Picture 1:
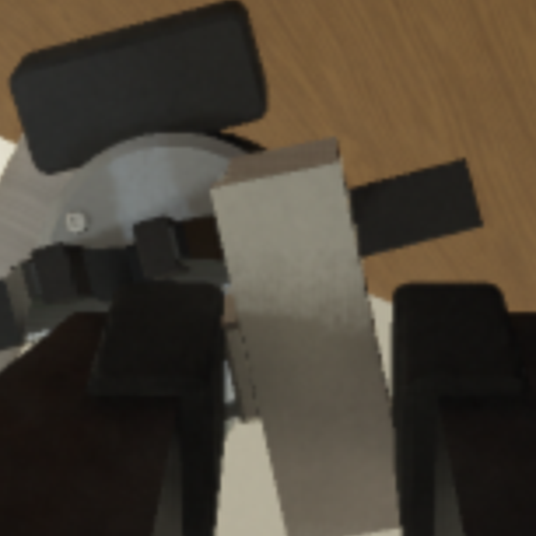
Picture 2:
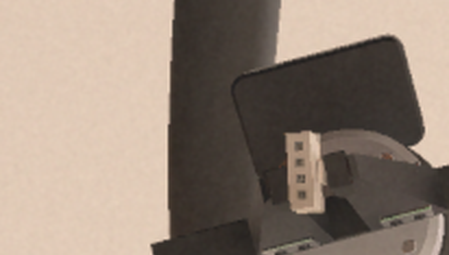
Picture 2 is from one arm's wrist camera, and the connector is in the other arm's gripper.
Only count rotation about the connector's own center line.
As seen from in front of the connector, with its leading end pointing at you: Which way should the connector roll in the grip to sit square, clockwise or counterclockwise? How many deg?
12° counterclockwise
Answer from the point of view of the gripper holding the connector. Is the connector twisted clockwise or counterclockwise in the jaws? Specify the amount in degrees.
12° counterclockwise
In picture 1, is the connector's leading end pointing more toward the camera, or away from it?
away
